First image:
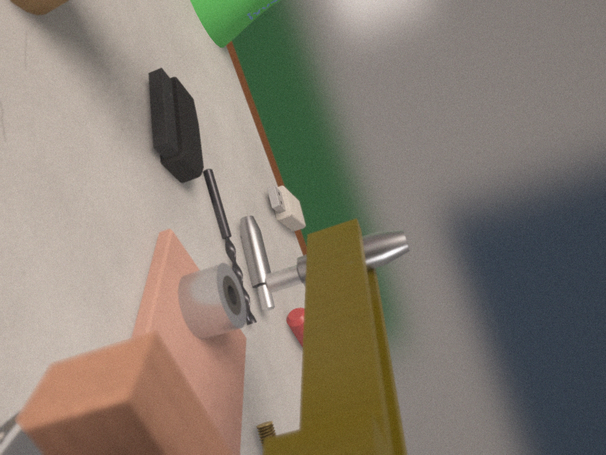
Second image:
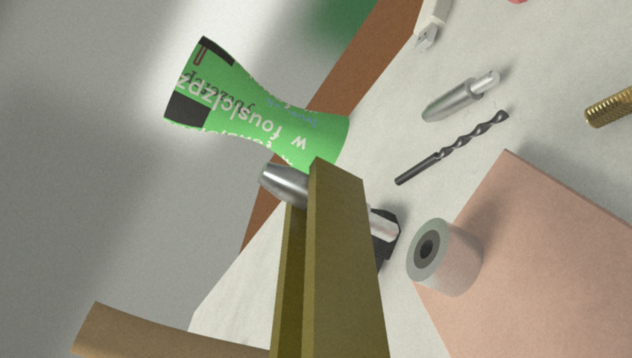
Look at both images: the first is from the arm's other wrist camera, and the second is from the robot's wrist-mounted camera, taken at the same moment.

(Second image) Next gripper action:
It's lined up and straight, so slide it straight in.
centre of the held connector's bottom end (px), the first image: (267, 284)
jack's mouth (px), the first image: (232, 295)
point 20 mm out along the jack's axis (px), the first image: (296, 275)
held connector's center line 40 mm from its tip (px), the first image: (402, 241)
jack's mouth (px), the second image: (426, 249)
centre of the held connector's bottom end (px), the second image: (394, 234)
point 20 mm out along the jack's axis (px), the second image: (367, 221)
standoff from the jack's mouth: 11.0 mm
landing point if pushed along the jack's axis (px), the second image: (426, 249)
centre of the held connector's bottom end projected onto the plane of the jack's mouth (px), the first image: (232, 295)
